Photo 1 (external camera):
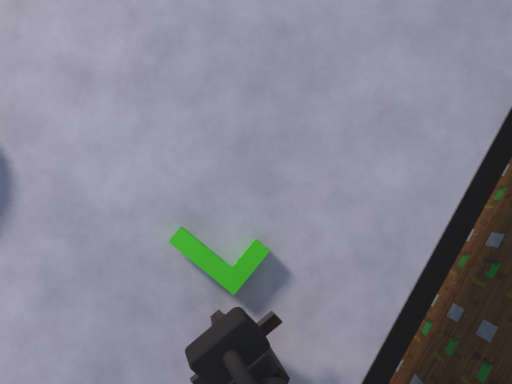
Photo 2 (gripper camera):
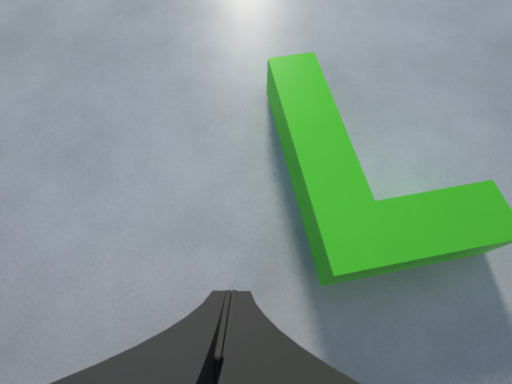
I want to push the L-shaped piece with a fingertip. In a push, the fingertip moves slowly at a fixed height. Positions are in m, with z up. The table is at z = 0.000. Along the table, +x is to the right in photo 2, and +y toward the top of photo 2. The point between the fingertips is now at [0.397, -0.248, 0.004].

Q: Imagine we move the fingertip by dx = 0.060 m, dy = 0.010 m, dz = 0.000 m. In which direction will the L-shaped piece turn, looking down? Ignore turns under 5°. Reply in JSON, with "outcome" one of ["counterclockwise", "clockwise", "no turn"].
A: {"outcome": "counterclockwise"}
